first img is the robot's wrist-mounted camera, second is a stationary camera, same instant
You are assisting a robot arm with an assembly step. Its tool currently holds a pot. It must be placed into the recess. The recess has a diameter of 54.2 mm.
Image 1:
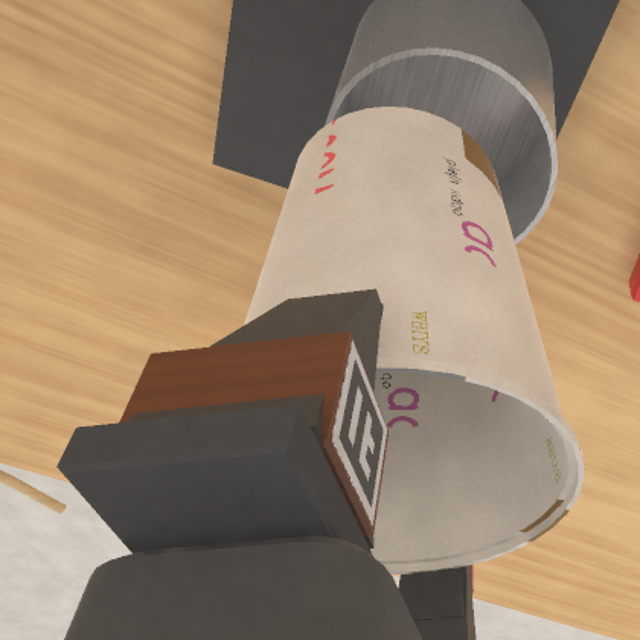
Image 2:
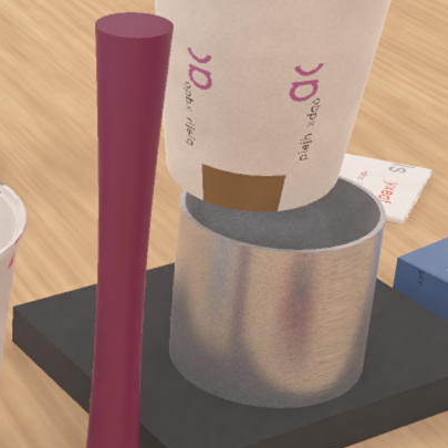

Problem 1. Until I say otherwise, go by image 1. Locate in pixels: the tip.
[397, 198]
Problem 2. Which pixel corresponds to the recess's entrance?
[440, 168]
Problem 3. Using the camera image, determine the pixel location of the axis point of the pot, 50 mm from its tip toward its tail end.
[395, 359]
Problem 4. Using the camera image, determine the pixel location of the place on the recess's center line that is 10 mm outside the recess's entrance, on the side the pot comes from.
[437, 190]
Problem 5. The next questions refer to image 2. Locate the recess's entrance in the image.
[281, 204]
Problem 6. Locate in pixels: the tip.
[252, 163]
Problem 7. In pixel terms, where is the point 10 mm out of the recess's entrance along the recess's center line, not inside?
[285, 172]
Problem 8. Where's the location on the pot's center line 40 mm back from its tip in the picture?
[266, 34]
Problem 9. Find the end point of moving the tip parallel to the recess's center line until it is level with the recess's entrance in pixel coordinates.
[248, 197]
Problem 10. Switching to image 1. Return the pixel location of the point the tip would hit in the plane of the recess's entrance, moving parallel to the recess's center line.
[402, 174]
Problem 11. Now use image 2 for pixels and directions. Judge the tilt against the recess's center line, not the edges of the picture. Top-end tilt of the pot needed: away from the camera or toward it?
The top end needs tilting 9° away from the camera.
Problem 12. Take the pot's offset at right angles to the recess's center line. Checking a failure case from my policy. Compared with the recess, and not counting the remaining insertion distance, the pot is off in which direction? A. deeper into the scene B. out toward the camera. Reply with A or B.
A
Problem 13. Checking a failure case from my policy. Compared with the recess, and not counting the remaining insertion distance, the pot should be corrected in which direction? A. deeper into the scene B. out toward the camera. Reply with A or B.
B
